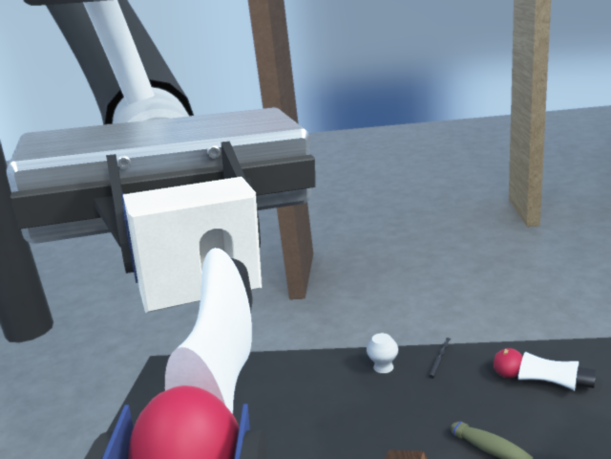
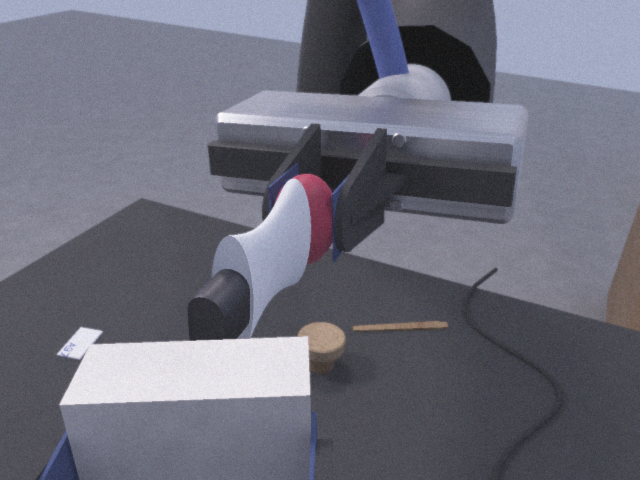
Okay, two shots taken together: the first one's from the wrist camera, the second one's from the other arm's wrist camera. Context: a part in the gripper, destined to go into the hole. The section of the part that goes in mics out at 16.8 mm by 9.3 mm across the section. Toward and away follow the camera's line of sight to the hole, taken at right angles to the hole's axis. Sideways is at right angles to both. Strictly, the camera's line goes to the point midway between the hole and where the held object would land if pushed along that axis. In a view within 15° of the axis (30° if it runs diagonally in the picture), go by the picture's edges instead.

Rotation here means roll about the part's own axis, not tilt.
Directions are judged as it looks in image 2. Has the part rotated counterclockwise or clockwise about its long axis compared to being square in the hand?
Clockwise
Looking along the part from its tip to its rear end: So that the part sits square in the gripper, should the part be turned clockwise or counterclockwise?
Counterclockwise
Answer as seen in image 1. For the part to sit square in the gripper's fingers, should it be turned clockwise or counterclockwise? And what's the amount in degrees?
Clockwise, 5°
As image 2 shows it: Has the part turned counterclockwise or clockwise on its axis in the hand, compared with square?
Clockwise
